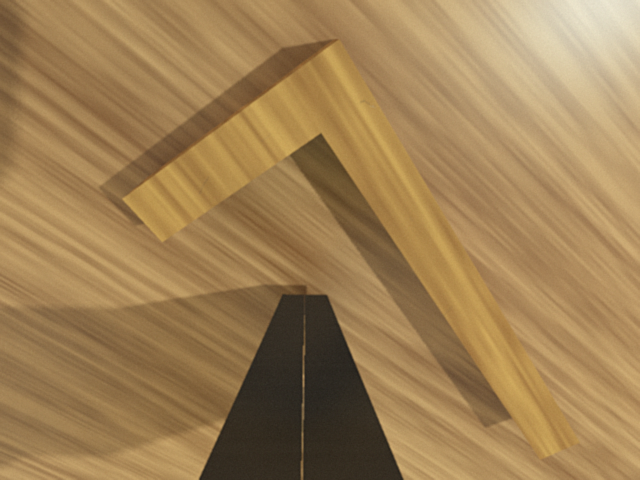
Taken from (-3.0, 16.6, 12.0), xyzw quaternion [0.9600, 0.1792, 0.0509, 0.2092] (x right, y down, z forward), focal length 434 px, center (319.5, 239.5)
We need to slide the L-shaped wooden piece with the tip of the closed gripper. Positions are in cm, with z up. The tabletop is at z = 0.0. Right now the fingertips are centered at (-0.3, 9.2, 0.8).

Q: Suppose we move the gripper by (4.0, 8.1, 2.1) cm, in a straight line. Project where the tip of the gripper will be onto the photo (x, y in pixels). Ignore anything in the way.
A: (617, 129)

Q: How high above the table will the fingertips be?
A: 2.9 cm

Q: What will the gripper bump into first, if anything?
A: The L-shaped wooden piece
